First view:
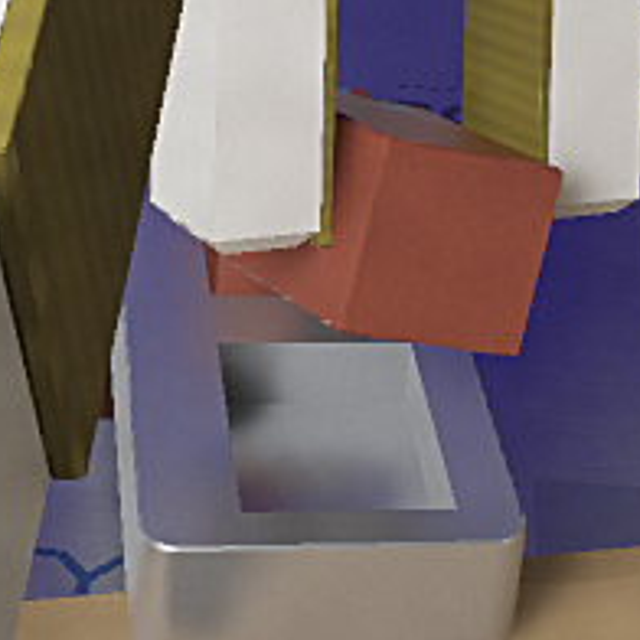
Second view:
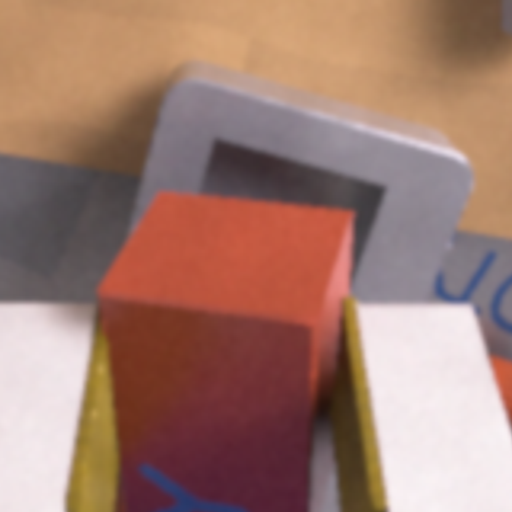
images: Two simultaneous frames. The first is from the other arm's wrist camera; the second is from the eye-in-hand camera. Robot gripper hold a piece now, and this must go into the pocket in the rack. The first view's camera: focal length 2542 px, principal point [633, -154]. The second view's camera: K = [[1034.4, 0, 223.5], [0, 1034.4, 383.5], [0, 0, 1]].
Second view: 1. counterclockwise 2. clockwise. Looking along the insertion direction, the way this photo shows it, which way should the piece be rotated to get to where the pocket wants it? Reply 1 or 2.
2
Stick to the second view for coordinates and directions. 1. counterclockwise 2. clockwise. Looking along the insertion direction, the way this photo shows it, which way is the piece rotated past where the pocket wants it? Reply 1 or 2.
1
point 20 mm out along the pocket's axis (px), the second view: [270, 346]
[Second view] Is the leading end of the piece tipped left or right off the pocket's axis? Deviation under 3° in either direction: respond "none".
right
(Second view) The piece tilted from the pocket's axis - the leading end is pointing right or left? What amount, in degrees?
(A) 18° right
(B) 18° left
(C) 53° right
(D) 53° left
A
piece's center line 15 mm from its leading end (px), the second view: [225, 399]
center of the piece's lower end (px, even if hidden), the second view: [256, 323]
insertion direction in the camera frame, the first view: [-0.13, 0.94, 0.31]
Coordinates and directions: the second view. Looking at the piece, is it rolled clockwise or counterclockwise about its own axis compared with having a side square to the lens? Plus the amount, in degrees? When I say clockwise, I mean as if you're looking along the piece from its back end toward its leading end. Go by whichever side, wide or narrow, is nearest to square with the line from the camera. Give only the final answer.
counterclockwise, 18°
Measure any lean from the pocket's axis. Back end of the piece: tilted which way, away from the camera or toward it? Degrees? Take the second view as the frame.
Away from the camera, 11°
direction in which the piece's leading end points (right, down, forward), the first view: [-0.25, 0.97, -0.03]
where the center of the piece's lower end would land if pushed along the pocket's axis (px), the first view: [348, 425]
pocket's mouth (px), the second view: [261, 286]
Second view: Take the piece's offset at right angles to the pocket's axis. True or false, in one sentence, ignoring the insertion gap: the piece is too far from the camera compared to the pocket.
False, it is not too far from the camera.
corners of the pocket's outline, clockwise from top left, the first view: [217, 343], [410, 343], [456, 508], [241, 512]
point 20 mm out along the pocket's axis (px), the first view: [347, 268]
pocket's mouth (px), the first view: [331, 422]
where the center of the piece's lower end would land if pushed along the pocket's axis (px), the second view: [250, 278]
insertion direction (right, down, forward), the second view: [-0.02, -0.44, 0.90]
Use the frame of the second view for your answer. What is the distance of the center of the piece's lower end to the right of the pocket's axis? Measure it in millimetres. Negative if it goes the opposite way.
-1.4
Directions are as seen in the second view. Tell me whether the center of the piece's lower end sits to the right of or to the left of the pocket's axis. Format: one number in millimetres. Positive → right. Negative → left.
-1.4
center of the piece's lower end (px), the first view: [361, 304]
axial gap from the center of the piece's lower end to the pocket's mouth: 15.8 mm
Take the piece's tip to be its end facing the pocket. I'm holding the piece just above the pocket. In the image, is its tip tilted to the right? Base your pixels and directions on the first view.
No
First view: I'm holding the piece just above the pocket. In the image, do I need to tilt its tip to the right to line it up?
Yes
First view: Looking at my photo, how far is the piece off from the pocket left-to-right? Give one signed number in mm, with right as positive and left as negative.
+2.0 mm
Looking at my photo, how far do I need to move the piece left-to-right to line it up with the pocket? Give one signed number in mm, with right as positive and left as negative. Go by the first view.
-2.0 mm
